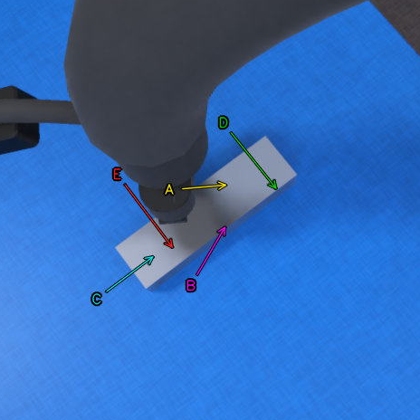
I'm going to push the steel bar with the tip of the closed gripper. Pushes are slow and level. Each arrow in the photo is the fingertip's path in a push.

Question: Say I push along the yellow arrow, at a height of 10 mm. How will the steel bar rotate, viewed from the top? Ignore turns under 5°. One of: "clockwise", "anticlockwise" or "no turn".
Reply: clockwise

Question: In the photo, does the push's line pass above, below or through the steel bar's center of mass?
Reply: Above it

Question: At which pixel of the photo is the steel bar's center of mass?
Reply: (208, 214)

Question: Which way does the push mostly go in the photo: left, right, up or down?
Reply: right

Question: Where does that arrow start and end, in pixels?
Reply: From (182, 188) to (225, 185)
